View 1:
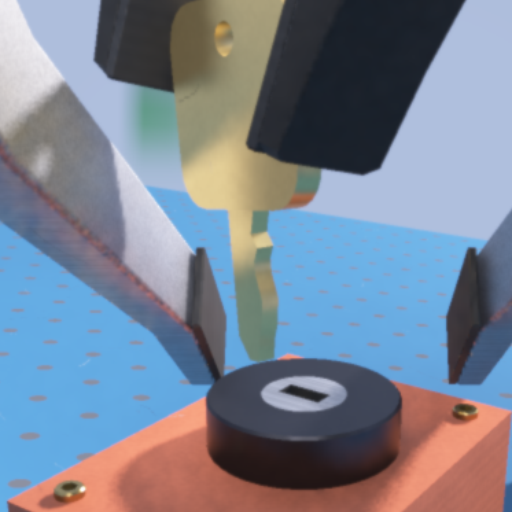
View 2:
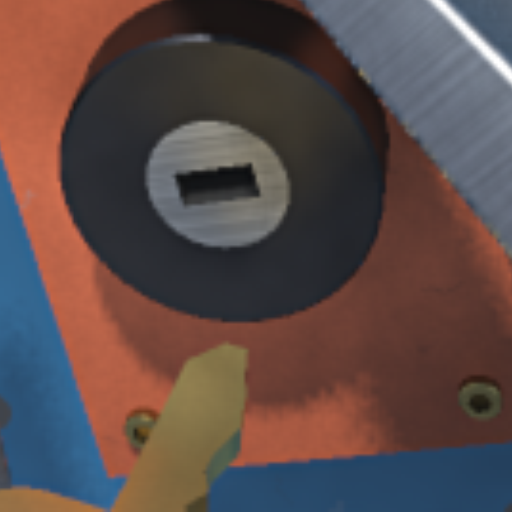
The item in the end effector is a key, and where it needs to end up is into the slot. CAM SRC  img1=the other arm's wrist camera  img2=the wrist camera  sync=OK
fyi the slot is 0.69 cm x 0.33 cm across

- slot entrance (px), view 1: (304, 393)
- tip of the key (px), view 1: (262, 359)
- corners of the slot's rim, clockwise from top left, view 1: (277, 391), (290, 384), (330, 395), (318, 403)
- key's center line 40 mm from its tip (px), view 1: (236, 39)
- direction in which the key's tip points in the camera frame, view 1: [0.06, 0.98, 0.21]
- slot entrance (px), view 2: (217, 184)
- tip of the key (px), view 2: (235, 359)
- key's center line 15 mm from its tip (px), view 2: (171, 497)
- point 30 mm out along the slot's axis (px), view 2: (145, 462)
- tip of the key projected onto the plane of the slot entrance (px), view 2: (250, 286)
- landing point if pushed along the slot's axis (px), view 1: (262, 419)
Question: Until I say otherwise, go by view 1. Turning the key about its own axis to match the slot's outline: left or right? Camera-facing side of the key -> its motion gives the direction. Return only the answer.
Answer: right
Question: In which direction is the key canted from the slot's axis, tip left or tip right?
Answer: right
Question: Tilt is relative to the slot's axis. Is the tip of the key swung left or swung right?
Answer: It's swung right.
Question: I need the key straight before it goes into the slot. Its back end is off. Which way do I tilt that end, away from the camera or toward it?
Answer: Toward the camera.
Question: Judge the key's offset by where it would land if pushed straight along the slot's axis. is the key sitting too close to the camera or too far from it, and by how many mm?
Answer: too close to the camera, 8.4 mm
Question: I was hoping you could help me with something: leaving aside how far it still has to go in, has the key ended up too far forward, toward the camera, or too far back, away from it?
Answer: forward
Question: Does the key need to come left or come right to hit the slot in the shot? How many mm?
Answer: Right, 5.7 mm
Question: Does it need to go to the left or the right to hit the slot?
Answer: right
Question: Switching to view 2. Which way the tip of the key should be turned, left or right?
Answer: It should be turned to the left.
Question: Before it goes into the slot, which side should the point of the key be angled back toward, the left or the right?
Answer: It should be angled back toward the left.
